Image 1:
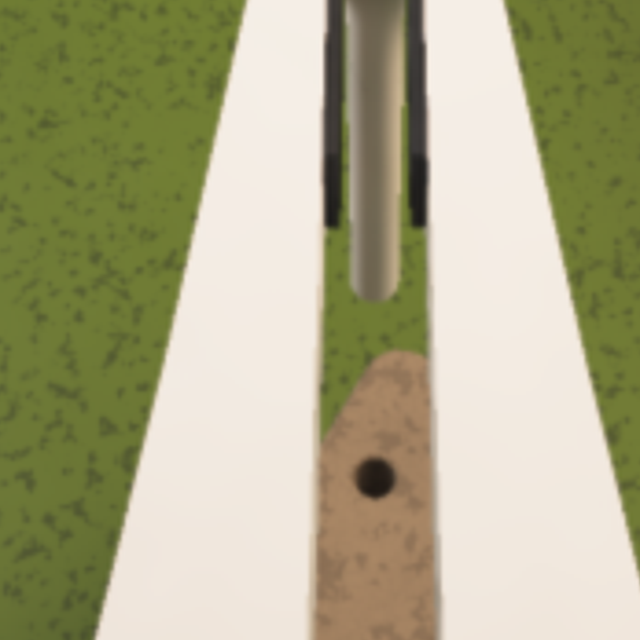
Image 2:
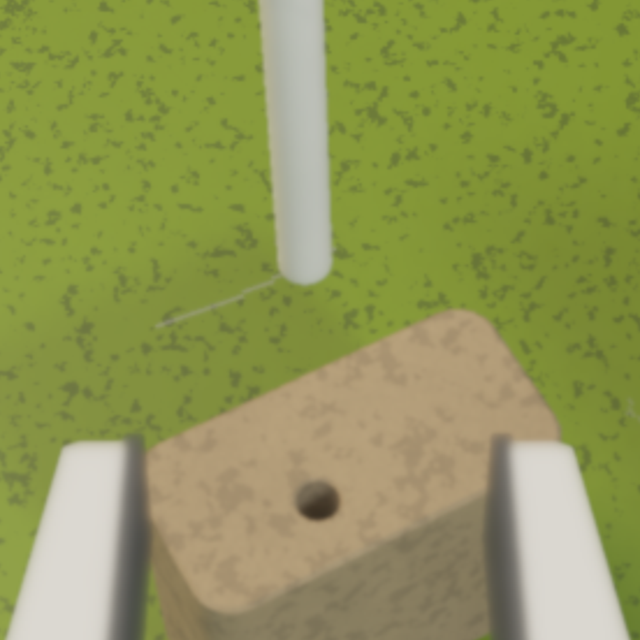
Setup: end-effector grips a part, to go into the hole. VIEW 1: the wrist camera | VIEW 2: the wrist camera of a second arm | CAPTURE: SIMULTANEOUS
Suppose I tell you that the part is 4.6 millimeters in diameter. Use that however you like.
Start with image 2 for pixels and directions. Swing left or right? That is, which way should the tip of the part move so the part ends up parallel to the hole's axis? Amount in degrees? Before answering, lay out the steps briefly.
Tip at [305, 262]
30 mm back along its center line: [293, 37]
If it were straight, that would be at [292, 37]
The difference has a component of 0.2 px right
At about 13.12 px/mm, that's 0.2 / 13.12 = 0.0 mm
Its tail end leans asin(0.0 / 30) = 0° that way
Answer: 0°
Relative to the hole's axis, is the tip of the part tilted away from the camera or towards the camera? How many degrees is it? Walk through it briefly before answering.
If it were straight, the part would be seen about 35° from end-on
It's seen about 35° from end-on
Its tail end leans 35 - 35 = 0°
Answer: 0°
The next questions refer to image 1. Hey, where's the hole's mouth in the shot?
[374, 477]
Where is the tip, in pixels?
[374, 281]
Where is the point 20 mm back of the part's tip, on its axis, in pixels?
[374, 166]
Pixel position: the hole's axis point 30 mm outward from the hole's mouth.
[374, 353]
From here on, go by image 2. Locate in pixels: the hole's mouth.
[317, 499]
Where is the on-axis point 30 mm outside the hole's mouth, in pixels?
[309, 350]
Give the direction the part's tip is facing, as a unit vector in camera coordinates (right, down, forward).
[0.03, 0.50, 0.87]
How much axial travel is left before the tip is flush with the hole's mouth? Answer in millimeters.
44.7 mm
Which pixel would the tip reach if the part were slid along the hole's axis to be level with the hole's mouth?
[317, 499]
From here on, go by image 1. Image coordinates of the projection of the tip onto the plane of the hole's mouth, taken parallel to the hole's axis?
[374, 477]
